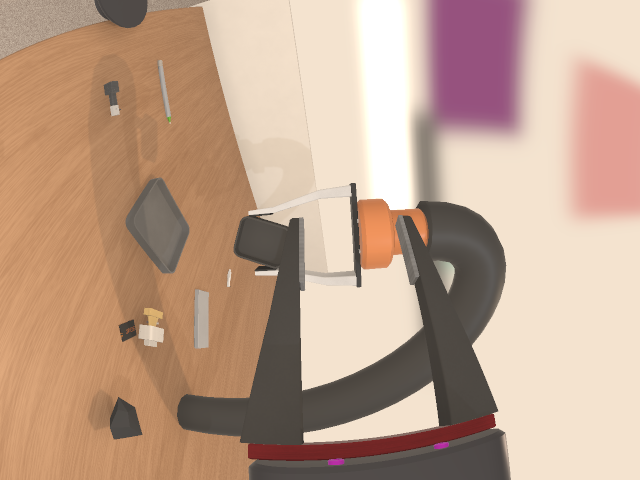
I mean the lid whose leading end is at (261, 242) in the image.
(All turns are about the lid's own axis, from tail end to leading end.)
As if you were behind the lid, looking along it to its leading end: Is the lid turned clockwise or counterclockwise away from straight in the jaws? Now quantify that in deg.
counterclockwise, 21°

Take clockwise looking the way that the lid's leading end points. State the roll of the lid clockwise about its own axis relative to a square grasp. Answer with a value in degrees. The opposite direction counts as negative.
-21

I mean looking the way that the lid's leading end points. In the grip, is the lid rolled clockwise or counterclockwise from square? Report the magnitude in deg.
counterclockwise, 21°
